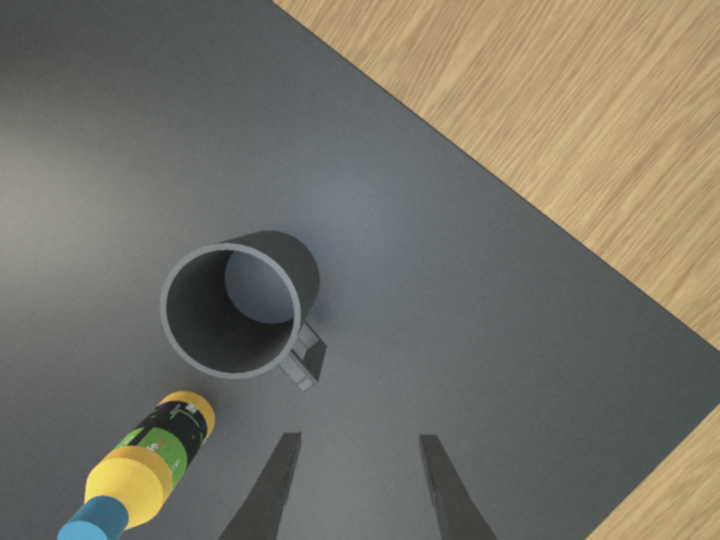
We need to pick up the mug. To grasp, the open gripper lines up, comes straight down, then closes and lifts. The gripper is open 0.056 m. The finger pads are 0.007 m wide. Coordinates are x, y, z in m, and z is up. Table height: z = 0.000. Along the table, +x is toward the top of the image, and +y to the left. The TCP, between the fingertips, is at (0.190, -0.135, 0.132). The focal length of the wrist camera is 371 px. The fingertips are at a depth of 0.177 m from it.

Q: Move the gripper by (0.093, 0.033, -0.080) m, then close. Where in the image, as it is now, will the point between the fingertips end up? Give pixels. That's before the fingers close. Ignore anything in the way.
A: (309, 229)

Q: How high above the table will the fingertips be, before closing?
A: 0.051 m

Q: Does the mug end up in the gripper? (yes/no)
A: no

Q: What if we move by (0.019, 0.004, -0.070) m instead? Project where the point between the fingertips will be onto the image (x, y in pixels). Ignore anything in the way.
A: (354, 345)

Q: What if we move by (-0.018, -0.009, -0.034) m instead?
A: (376, 431)

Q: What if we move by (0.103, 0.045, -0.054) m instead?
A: (281, 217)

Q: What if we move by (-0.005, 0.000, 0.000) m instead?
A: (360, 448)
